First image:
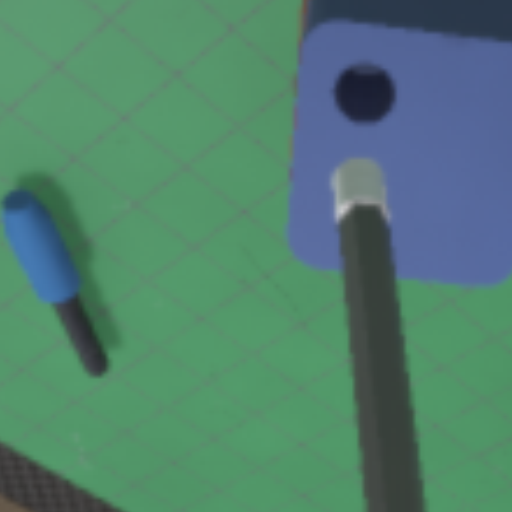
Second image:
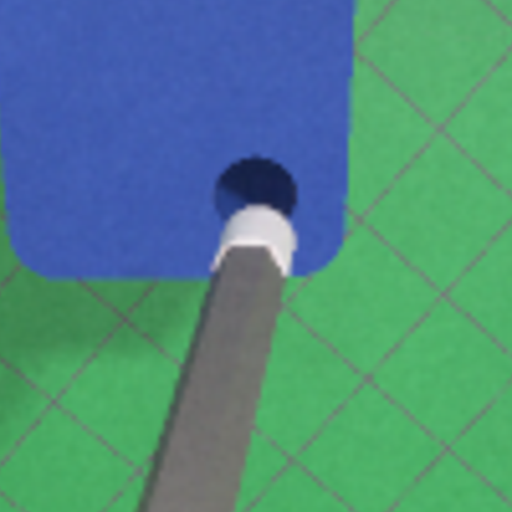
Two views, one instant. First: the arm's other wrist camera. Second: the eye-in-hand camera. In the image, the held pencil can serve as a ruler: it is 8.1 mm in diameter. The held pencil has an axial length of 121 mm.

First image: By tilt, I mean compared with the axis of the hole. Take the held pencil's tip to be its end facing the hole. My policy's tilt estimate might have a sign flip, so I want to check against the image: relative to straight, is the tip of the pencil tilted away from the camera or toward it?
The tip is tilted toward the camera.
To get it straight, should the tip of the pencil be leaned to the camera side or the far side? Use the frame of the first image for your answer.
Lean it 10° to the far side.
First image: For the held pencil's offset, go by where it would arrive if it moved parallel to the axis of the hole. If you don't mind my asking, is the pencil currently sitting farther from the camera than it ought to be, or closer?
farther
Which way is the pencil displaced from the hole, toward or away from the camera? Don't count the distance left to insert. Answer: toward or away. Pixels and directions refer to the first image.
away
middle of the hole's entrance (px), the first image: (364, 93)
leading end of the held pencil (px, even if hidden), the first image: (358, 175)
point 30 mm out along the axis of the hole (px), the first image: (359, 171)
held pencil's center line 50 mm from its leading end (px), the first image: (382, 391)
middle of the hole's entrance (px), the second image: (255, 196)
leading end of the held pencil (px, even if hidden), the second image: (259, 239)
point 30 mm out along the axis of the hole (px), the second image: (260, 326)
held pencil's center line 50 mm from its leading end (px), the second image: (208, 425)
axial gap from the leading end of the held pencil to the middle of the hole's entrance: 20.0 mm
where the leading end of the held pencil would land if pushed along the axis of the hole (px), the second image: (255, 156)
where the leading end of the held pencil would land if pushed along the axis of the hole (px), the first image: (361, 124)
